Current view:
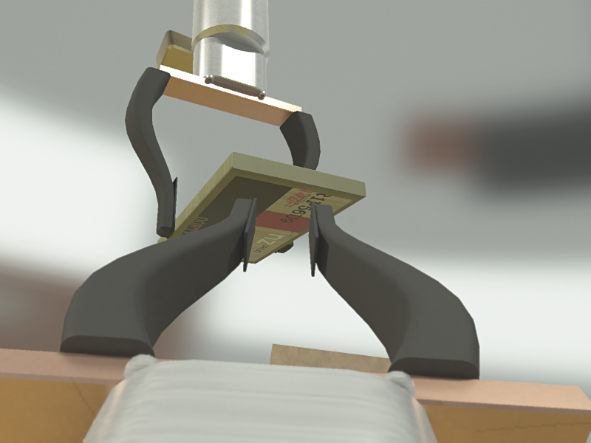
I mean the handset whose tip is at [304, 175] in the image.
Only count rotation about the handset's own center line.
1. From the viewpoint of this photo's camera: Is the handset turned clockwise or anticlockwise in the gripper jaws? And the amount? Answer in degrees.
0°
